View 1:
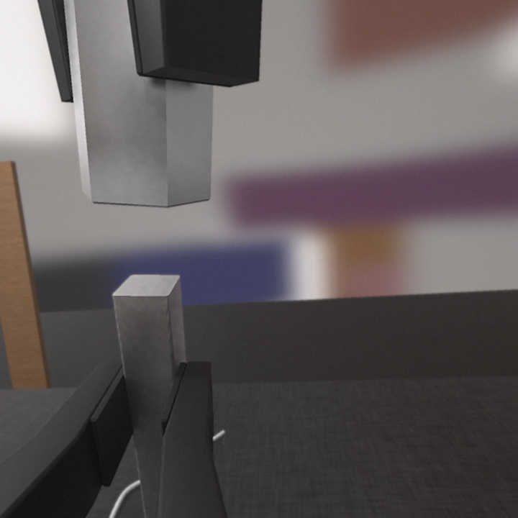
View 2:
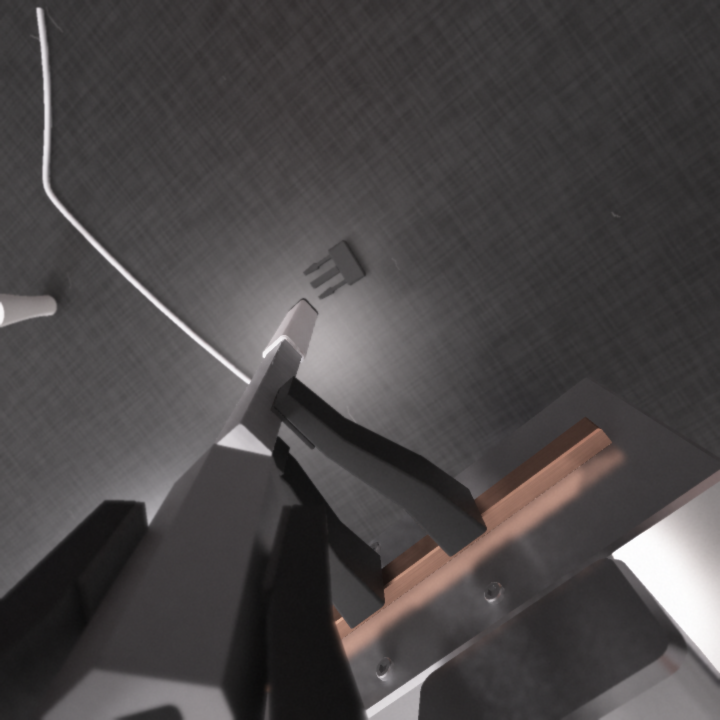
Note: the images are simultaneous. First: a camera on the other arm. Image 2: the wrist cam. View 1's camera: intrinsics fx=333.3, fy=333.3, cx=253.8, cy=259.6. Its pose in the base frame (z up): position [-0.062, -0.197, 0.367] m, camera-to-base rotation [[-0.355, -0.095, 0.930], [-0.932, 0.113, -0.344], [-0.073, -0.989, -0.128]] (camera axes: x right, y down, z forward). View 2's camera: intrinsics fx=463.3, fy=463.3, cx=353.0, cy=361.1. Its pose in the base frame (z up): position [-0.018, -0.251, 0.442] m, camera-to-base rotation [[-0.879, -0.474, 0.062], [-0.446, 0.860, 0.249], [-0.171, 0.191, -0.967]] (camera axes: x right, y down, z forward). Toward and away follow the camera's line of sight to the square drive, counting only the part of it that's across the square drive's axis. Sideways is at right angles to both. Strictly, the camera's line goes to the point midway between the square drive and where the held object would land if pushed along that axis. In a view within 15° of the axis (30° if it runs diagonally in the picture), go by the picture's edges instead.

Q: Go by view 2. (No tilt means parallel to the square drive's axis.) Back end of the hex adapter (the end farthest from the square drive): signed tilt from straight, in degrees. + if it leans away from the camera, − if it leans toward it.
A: -3.3°

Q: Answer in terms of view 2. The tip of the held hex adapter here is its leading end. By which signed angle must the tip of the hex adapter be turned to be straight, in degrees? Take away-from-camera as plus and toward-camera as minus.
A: -3.3°

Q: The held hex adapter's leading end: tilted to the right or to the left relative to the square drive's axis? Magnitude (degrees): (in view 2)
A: Left, 1.5°

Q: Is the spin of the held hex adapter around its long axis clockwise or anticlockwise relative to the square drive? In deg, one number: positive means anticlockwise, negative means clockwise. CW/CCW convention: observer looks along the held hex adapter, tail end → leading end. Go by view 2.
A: -27.4

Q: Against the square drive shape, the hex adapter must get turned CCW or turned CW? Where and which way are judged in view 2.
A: CCW

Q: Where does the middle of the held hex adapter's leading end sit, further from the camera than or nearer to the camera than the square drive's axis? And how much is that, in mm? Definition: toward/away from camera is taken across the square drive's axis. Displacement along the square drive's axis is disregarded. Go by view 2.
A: Nearer, 1.1 mm

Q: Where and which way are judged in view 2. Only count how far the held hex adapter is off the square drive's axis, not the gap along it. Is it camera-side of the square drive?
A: Yes.
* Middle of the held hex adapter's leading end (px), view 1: x=147, y=196
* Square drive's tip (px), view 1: x=148, y=284
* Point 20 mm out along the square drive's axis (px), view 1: x=136, y=169
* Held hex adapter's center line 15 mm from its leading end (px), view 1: x=143, y=93
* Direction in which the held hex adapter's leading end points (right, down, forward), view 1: [-0.07, 0.94, 0.32]
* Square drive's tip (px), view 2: x=240, y=452
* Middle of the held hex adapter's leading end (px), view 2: x=233, y=493
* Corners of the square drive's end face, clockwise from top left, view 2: x=208, y=451, x=240, y=423, x=273, y=453, x=241, y=481
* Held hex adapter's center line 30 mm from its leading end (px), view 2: x=184, y=632
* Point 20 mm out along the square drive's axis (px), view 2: x=215, y=509
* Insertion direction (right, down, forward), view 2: [-0.02, -0.29, 0.96]
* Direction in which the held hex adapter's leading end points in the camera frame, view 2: [-0.07, -0.25, 0.97]
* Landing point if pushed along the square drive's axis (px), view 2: x=250, y=451
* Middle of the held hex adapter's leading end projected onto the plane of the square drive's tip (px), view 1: x=156, y=287

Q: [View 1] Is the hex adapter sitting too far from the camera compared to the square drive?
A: No

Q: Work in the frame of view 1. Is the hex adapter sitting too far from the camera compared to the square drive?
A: No
